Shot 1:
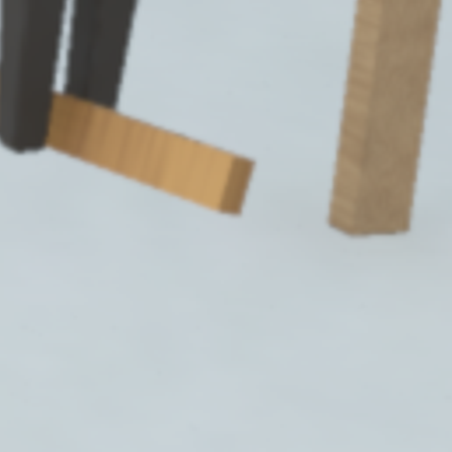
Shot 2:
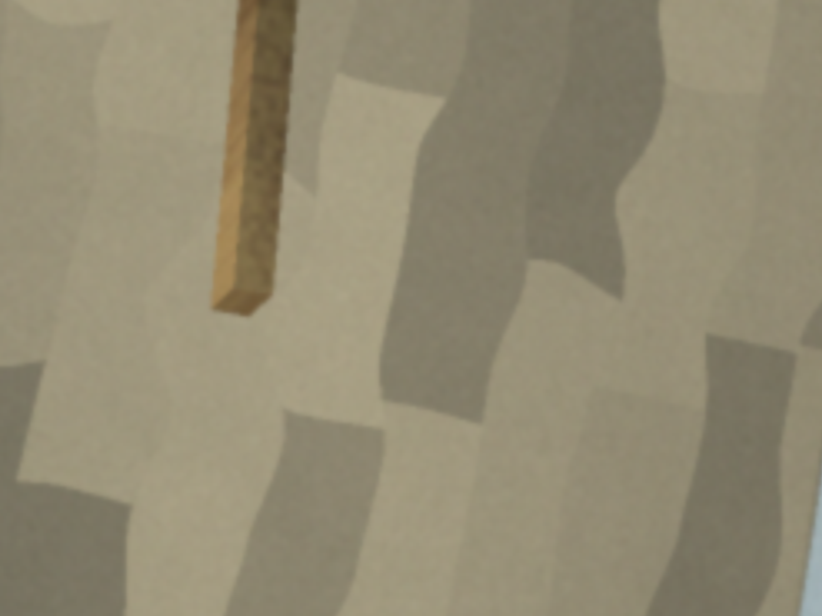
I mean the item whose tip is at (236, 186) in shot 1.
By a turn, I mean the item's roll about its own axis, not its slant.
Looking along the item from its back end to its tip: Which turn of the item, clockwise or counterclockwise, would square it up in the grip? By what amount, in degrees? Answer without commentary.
Clockwise, 16°

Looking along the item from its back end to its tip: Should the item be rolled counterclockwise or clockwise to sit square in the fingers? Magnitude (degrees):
Clockwise, 16°
